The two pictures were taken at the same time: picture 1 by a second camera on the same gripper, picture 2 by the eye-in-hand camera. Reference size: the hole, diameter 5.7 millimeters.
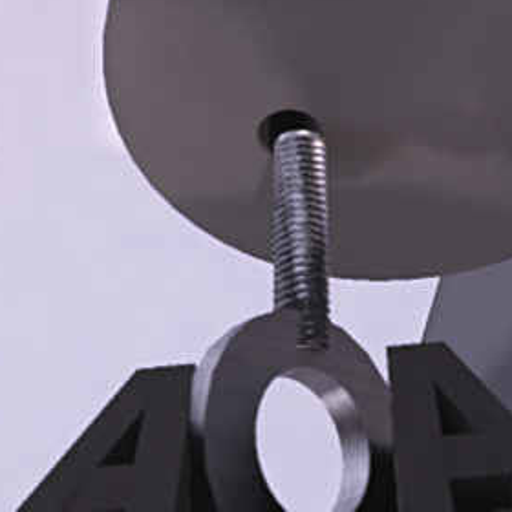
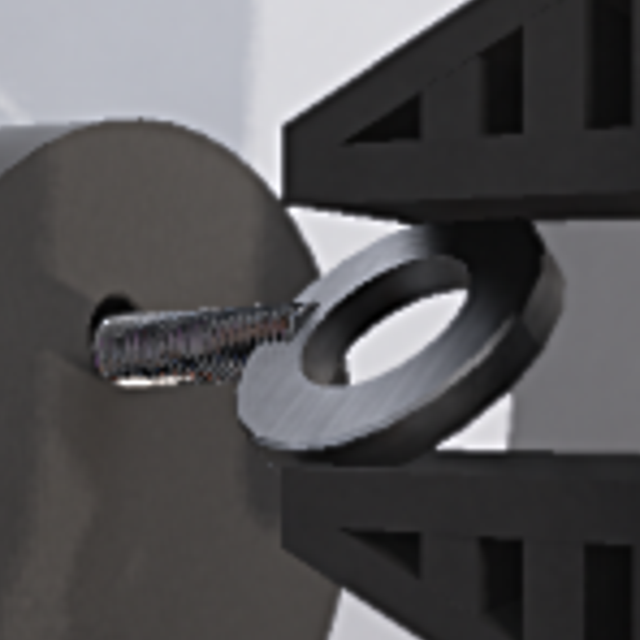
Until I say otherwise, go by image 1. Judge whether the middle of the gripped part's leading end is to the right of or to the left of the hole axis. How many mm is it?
right, 1.0 mm
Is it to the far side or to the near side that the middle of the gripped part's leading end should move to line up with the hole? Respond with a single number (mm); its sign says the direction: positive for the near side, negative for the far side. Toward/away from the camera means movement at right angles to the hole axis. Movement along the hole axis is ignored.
0.5
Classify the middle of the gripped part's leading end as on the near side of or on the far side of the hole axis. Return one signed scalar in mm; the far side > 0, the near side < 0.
0.5
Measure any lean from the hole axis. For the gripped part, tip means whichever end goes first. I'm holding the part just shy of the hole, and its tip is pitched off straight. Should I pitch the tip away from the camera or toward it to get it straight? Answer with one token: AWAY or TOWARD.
AWAY
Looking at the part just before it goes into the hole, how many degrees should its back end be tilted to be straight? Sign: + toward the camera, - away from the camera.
+15°
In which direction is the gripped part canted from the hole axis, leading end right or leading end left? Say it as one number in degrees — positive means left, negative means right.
-1
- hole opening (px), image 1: (289, 134)
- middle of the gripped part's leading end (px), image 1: (300, 143)
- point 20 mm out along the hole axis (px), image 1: (292, 302)
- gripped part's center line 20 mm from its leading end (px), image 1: (301, 348)
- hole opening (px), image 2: (118, 335)
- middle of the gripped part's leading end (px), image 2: (120, 349)
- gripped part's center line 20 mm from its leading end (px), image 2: (307, 341)
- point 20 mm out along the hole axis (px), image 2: (357, 339)
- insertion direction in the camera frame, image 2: [-0.88, -0.01, 0.47]
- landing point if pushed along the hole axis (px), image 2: (112, 349)
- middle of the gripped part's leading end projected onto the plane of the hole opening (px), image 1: (300, 138)
